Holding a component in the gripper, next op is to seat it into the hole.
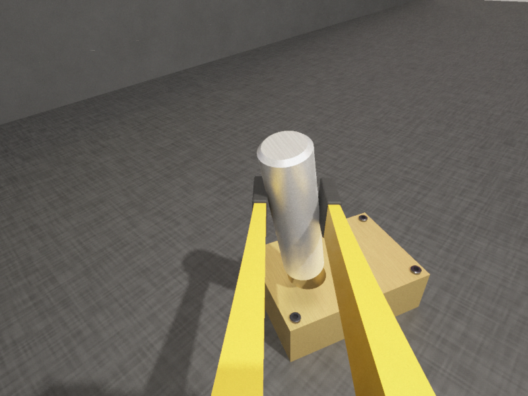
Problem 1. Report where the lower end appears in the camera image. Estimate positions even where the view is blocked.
(303, 264)
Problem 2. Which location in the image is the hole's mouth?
(306, 273)
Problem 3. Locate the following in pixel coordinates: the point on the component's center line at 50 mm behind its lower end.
(293, 202)
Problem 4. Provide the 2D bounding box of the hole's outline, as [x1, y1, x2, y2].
[287, 259, 325, 289]
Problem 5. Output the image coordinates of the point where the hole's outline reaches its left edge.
(287, 272)
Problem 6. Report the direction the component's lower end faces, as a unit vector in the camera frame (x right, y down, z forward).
[0.17, 0.70, 0.70]
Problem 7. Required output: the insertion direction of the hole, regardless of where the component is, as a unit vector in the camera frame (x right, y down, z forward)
[0.05, 0.80, 0.59]
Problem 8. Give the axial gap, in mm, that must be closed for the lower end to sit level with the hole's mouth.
12.8 mm
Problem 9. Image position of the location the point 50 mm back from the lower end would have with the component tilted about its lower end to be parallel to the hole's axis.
(305, 191)
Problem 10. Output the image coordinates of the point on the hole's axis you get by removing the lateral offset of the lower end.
(307, 258)
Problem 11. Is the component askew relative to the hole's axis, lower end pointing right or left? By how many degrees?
right, 6°
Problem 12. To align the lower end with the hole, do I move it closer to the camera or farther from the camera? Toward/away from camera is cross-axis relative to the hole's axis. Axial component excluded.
farther
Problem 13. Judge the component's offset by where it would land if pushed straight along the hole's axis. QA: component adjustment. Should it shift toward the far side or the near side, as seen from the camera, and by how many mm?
Far side, 4.4 mm
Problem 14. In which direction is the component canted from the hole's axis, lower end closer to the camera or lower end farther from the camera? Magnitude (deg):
farther, 9°
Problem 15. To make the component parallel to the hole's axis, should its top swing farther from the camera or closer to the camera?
farther
